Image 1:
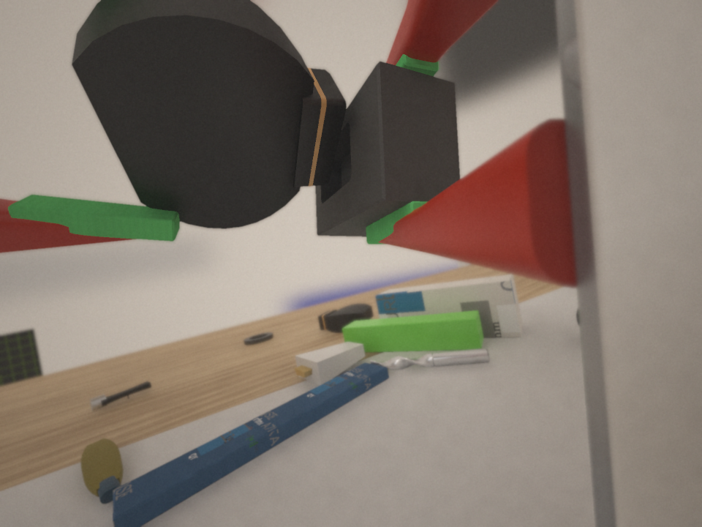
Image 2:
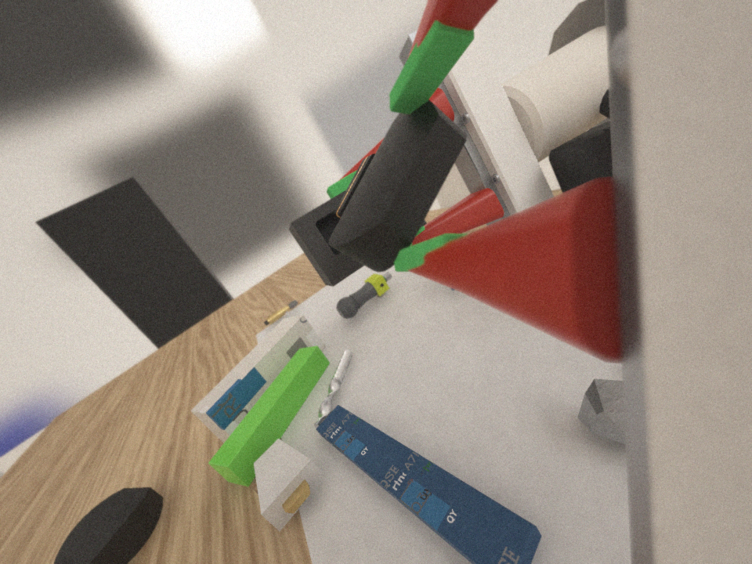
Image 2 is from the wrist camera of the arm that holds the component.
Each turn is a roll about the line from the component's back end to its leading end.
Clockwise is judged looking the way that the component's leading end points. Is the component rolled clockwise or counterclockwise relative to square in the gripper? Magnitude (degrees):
clockwise, 28 degrees
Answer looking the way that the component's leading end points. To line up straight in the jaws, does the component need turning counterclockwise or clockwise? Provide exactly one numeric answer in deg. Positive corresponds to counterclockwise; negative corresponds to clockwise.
28
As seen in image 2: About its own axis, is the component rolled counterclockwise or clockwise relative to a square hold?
clockwise
